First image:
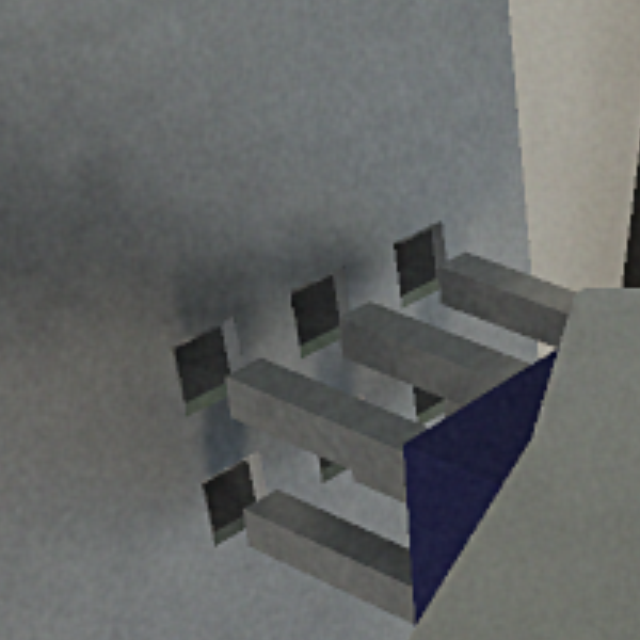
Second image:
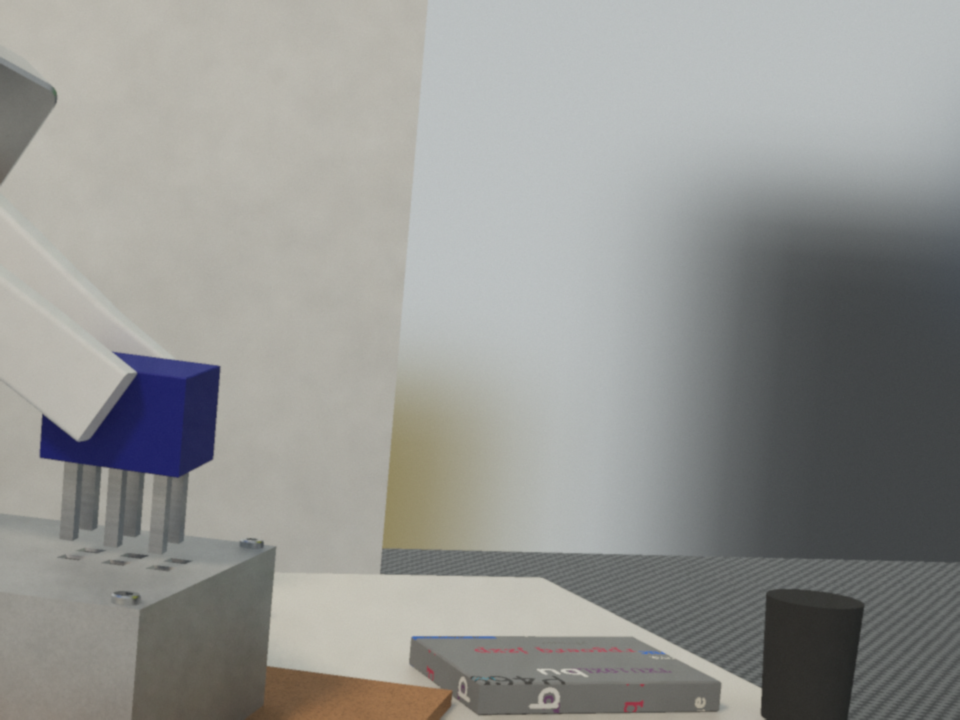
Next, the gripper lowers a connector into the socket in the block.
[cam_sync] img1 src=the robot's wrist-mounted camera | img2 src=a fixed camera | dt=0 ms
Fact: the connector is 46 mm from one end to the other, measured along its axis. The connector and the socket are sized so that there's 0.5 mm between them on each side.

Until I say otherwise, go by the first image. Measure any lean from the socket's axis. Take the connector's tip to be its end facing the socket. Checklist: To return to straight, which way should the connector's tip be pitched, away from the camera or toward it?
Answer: The tip should be pitched 4° away from the camera.
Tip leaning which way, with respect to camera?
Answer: Toward the camera.
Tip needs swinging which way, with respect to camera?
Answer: Away from the camera.
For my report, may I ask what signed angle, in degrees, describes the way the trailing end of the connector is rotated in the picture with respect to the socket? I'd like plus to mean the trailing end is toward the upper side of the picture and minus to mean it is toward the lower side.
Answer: -3°
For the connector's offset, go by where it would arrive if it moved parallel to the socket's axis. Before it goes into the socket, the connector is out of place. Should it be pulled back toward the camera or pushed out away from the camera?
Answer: Pushed out
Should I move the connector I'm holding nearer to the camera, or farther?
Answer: I should move it farther.
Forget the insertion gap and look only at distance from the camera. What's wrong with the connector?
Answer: Too close to the camera.
